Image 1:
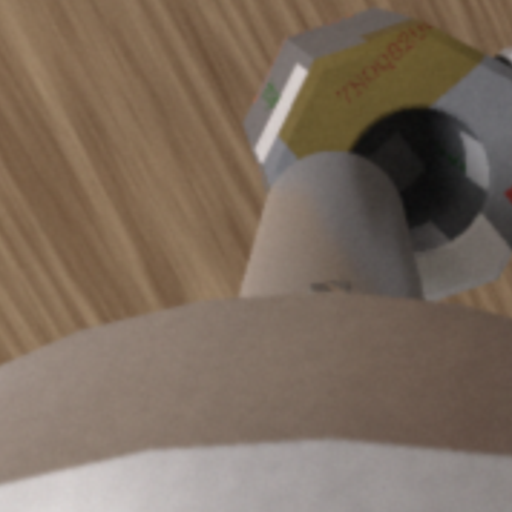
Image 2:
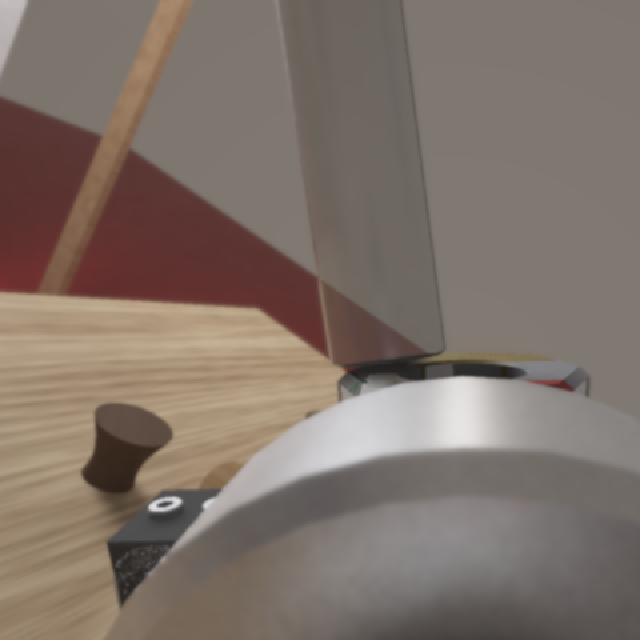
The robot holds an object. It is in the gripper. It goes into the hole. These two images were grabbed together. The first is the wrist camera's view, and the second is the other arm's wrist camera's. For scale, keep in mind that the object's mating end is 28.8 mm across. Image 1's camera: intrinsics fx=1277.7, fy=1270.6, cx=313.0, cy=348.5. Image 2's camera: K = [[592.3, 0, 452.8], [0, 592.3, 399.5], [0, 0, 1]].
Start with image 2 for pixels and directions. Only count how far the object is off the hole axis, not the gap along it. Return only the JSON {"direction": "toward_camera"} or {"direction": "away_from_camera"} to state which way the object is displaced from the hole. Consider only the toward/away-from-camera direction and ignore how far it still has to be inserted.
{"direction": "away_from_camera"}
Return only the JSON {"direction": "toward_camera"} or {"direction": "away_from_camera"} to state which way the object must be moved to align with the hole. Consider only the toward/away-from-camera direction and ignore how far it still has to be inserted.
{"direction": "toward_camera"}
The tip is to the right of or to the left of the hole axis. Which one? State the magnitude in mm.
17.9 mm left
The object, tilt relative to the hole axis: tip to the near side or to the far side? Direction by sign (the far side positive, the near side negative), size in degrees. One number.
-5.4
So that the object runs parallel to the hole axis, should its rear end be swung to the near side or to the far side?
near side
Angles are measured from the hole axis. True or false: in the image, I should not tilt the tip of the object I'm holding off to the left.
False
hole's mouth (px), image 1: (418,181)
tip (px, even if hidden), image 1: (333,220)
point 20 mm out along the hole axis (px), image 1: (438,200)
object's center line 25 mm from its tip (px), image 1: (333,247)
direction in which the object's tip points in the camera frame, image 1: [0.02, -0.30, 0.95]
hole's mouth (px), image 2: (463,370)
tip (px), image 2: (389,360)
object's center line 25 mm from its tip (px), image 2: (375,258)
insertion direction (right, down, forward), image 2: [0.03, 0.97, 0.23]
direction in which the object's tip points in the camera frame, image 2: [0.12, 0.98, 0.14]
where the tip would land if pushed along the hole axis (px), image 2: (390,367)
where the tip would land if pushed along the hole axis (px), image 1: (332,218)
